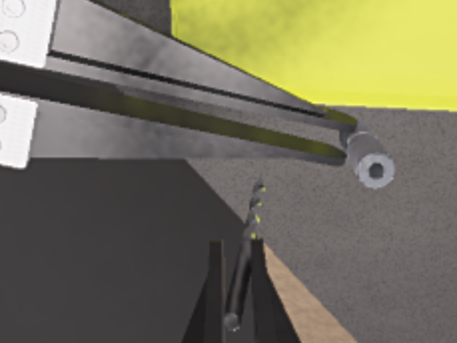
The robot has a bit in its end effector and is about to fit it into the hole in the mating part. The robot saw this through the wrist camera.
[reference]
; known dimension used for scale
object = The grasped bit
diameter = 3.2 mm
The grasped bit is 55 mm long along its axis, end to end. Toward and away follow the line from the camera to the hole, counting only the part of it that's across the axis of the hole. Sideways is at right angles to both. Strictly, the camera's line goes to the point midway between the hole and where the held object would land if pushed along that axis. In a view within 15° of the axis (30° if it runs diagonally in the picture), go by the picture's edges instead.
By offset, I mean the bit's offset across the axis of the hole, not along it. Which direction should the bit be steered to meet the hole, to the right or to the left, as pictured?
It should be steered to the right.

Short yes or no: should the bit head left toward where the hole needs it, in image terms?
No

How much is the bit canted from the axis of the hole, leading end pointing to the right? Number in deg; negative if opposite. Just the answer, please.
8

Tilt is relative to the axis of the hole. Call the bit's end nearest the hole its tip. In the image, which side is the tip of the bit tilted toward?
Right
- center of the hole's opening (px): (376, 171)
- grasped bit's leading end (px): (261, 183)
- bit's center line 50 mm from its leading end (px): (234, 305)
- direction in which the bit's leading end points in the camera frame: [0.12, -0.30, 0.95]
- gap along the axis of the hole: 0.3 mm
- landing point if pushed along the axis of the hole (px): (260, 183)
